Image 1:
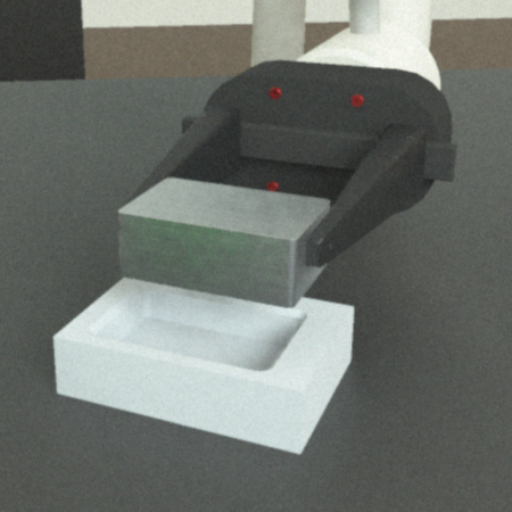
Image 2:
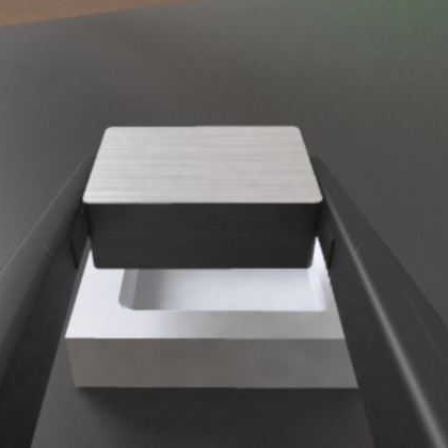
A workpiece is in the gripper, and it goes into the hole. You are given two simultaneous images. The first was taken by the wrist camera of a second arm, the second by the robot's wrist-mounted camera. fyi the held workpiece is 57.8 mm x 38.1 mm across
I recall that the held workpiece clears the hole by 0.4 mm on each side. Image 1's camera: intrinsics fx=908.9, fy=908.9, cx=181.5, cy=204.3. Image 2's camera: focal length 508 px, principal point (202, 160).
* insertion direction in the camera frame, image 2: [0.00, 0.86, 0.51]
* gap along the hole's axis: 18 mm
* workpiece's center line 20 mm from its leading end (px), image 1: (225, 211)
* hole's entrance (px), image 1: (199, 322)
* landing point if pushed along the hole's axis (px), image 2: (202, 269)
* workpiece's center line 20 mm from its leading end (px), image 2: (202, 165)
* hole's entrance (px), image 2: (224, 259)
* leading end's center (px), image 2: (202, 223)
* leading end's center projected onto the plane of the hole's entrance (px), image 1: (224, 320)
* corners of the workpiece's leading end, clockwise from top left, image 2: (113, 186), (291, 185), (313, 269), (92, 269)

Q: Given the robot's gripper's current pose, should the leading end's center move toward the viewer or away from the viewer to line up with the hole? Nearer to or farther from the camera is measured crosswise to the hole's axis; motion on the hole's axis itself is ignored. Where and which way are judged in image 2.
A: away

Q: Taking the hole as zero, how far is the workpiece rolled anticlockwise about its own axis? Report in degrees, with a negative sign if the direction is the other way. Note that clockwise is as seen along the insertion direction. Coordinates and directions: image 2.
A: 0.3
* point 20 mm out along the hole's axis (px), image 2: (225, 208)
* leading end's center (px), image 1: (224, 269)

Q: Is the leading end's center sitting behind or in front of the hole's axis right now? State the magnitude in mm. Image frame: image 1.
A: behind, 2 mm

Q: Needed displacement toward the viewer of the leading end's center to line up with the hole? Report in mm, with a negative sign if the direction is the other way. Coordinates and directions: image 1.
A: 2
